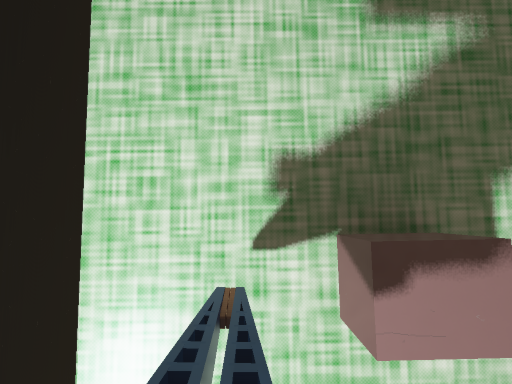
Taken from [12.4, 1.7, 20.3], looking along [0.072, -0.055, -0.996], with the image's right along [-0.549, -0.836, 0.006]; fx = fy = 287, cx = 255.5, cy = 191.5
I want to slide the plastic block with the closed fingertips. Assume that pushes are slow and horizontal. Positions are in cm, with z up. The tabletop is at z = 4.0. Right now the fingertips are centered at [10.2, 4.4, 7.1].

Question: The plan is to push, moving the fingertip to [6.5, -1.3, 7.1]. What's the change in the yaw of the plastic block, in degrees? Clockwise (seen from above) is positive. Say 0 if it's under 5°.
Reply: 0

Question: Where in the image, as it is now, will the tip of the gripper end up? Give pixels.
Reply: [383, 290]

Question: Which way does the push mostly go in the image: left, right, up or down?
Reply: right
